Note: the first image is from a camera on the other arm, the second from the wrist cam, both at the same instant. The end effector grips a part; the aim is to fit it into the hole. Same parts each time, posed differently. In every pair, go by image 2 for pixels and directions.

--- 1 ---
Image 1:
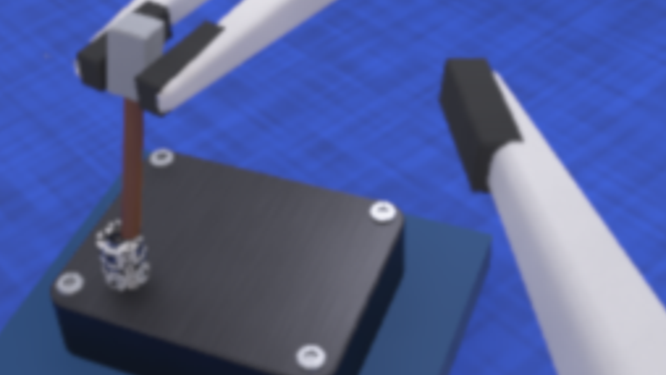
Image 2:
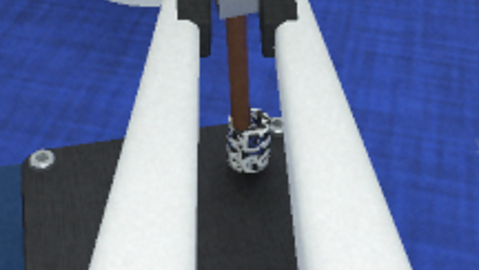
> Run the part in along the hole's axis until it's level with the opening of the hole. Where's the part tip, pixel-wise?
(241, 124)

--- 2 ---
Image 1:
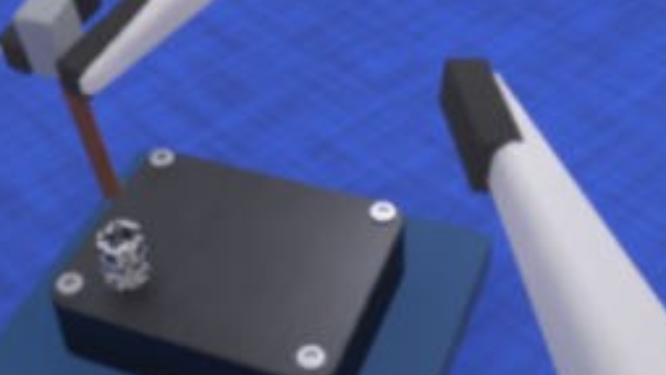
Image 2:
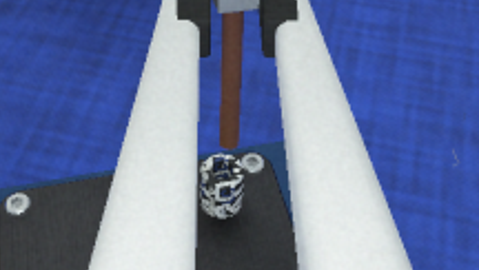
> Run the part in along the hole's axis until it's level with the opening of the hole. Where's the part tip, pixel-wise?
(227, 175)
